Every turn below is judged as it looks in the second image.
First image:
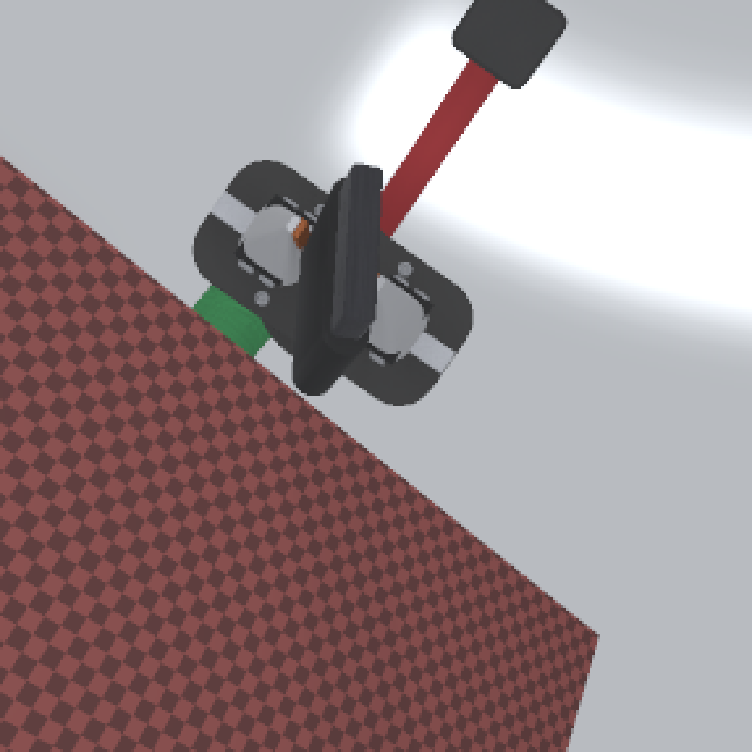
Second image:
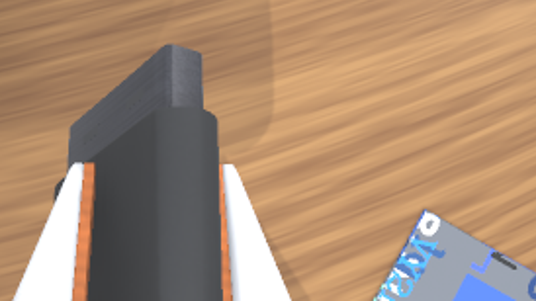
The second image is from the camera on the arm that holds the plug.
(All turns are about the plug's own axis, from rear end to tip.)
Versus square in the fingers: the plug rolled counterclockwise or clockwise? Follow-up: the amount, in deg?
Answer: clockwise, 29°

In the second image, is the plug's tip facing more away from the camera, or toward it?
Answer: away

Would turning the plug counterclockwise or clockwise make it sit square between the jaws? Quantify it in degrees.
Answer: counterclockwise, 29°
